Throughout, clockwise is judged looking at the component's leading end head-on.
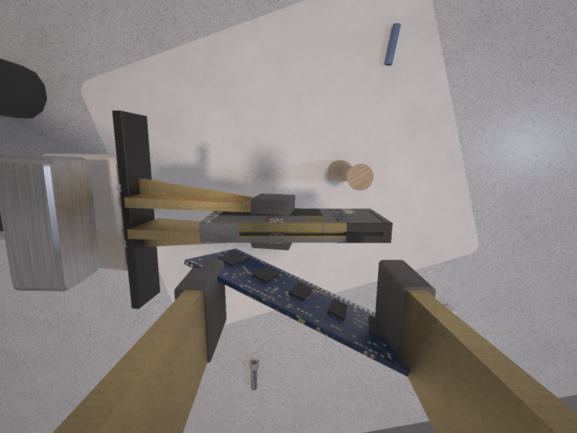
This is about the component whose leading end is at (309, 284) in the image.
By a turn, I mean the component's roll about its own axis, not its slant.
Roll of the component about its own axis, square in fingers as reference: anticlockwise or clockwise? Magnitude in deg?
Anticlockwise, 22°
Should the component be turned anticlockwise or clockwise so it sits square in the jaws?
Clockwise
